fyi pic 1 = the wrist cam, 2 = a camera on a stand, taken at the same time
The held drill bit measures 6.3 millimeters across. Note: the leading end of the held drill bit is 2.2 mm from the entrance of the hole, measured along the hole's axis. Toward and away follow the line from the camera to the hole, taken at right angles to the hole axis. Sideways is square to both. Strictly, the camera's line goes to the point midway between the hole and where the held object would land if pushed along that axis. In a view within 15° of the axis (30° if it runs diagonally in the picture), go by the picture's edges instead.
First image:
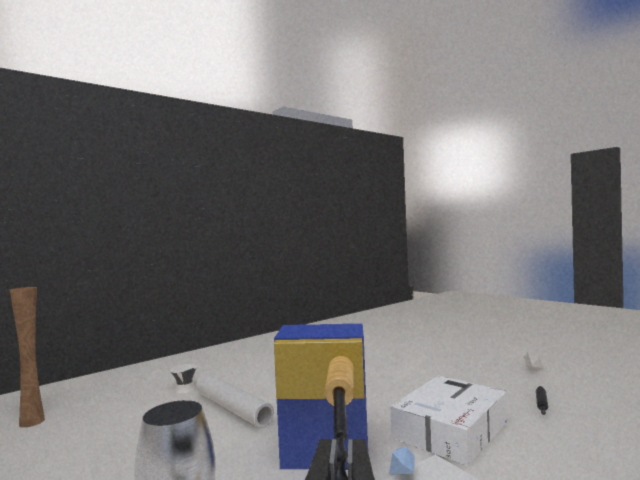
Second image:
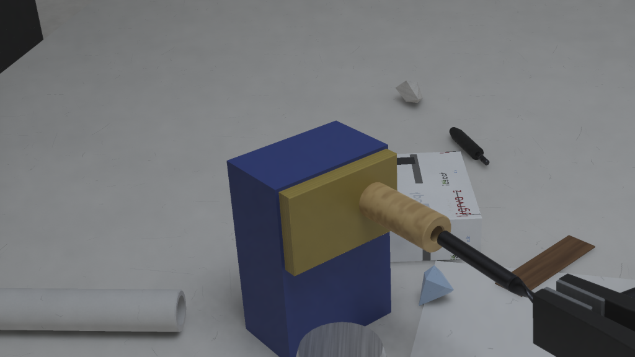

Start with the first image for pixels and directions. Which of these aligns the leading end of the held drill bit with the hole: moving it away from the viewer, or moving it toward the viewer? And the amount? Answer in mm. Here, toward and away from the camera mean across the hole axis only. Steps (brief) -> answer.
The first image: leading end at (339, 394), hole at (339, 392)
The second image: leading end at (441, 236), hole at (437, 234)
Let g be the gap along the axis, d the offset away from the first image's camera, and s the offset to the right in the first image
s ≈ 0.0 mm
In the first image it looks 0.9 mm out along the axis: 0.38 g + 0.92 d = 0.9
In the second image it looks 1.8 mm out along the axis: 0.8 g + 0.34 d + 0.5 s = 1.8
Solving: g = 2.2 mm, d = 0.1 mm
Answer: toward, 0.1 mm

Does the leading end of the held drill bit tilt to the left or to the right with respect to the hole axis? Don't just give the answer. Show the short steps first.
Leading end at (339, 394)
50 mm back along its center line: (341, 459)
If it were straight, that would be at (334, 444)
The difference has a component of 8.1 px to the right
At about 2.42 px/mm, that's 8.1 / 2.42 = 3.3 mm
Its back end leans asin(3.3 / 50) = 4° that way, so its leading end points to the left
Answer: left

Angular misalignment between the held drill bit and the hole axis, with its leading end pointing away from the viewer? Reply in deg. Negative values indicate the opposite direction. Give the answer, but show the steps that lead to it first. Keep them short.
If it were straight, the held drill bit would be seen about 23° from end-on
It's seen about 31° from end-on
Its back end leans 31 - 23 = 8° away from the viewer, so its leading end points toward the viewer
Answer: -8
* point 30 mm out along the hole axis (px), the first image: (336, 418)
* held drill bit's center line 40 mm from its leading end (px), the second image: (523, 289)
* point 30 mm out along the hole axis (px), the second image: (495, 265)
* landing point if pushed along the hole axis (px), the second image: (437, 234)
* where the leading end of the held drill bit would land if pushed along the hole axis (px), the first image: (339, 392)

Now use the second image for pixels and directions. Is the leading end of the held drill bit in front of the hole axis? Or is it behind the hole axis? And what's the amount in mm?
behind, 0.1 mm
